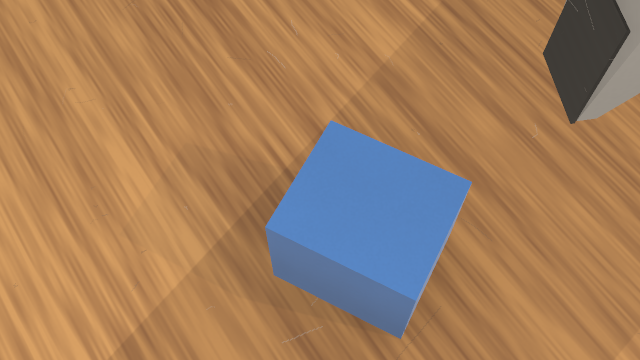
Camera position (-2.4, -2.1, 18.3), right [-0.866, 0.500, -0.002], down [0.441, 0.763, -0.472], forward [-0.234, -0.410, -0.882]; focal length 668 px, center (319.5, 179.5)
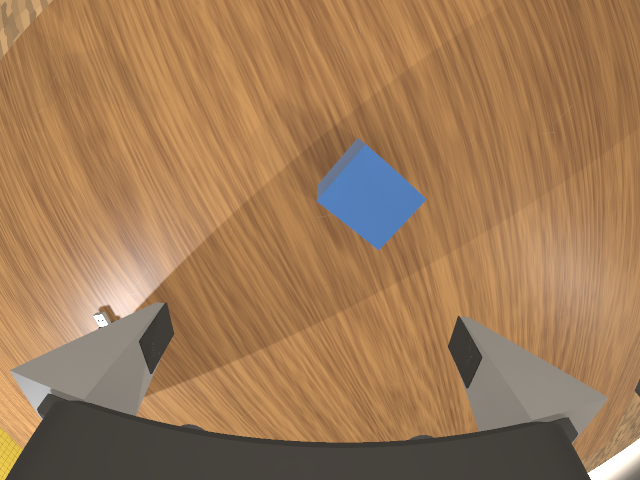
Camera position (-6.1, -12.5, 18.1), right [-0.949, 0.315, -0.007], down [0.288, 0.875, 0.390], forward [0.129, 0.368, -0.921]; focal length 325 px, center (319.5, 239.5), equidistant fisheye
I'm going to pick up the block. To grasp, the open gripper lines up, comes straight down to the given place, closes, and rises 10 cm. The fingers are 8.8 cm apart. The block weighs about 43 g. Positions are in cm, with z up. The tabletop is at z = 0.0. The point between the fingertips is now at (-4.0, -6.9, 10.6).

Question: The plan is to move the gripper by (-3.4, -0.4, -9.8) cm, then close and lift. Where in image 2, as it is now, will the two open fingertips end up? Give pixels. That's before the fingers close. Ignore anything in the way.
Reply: (292, 190) and (446, 199)

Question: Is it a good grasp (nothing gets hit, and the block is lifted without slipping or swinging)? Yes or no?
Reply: Yes

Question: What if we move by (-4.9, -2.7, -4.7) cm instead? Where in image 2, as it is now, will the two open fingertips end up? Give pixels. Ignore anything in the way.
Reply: (298, 155) and (508, 175)

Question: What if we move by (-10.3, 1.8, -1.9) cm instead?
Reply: (485, 249) and (628, 255)

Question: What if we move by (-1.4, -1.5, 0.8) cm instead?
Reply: (171, 281) and (501, 294)

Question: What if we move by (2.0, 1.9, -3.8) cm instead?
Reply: (188, 310) and (384, 322)

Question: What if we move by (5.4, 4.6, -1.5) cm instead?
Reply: (147, 394) and (329, 416)

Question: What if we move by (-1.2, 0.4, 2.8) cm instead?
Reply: (176, 390) and (525, 391)

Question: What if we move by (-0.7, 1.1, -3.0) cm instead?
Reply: (226, 292) and (446, 300)

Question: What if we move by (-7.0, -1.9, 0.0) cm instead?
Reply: (376, 187) and (618, 215)
